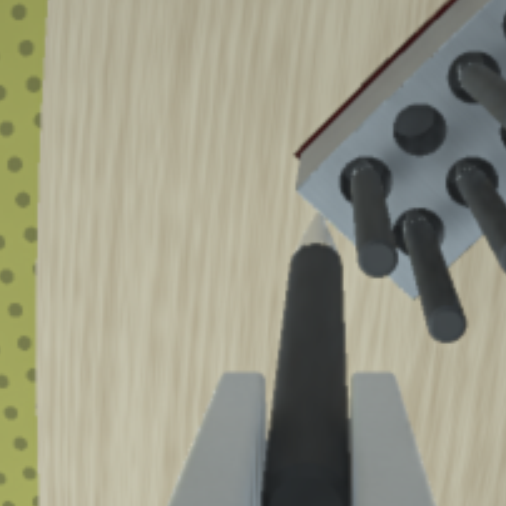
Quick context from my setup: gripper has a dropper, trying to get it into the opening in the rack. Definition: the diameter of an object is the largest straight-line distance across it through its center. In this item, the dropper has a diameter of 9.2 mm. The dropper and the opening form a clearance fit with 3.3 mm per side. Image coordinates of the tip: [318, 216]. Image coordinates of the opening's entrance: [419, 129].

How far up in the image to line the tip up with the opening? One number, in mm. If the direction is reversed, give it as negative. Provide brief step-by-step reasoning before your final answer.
Tip at [318, 216], opening at [419, 129]
Gap along the axis ≈ 87.8 mm
Pushed straight in, it lands at [322, 141]
Its miss has a component of 12.5 px down in the image
Scale that way ≈ 3.34 px/mm
Offset = 12.5 / 3.34 = 3.7 mm
Answer: +3.7
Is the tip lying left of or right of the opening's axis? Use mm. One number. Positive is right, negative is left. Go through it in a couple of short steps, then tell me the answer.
Tip at [318, 216], opening at [419, 129]
Gap along the axis ≈ 87.8 mm
Pushed straight in, it lands at [322, 141]
Its miss has a component of 97.7 px left
Scale that way ≈ 3.45 px/mm
Offset = 97.7 / 3.45 = 28.3 mm
Answer: -28.3
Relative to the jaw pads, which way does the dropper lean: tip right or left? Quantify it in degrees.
0°
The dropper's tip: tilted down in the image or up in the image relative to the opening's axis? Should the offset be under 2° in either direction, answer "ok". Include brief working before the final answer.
Tip at [318, 216]
50 mm back along its center line: [314, 297]
If it were straight, that would be at [314, 297]
The difference has a component of 0.1 px down in the image
At about 6.0 px/mm, that's 0.1 / 6.0 = 0.0 mm
Its back end leans asin(0.0 / 50) = 0° that way
Answer: ok
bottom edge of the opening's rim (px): [419, 156]
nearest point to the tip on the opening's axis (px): [457, 200]
